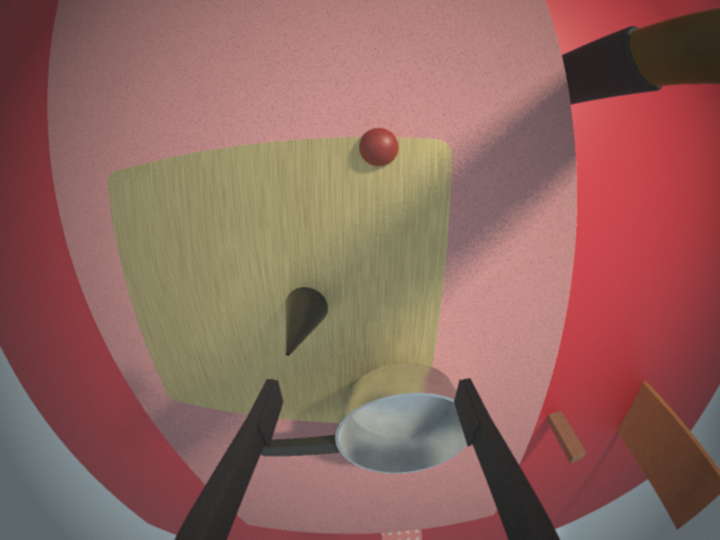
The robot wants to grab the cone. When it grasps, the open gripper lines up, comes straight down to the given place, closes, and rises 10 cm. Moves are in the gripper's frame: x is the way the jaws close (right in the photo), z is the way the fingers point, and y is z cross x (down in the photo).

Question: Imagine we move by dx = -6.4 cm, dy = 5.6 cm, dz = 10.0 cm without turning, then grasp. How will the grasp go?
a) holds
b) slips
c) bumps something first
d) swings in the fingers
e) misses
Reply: e

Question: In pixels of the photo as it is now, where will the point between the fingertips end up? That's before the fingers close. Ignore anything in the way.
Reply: [297, 359]

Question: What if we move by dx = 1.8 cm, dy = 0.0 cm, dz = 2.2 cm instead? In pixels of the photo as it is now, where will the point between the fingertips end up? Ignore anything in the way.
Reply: [401, 367]

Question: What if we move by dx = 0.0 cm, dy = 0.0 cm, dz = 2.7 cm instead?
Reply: [368, 362]
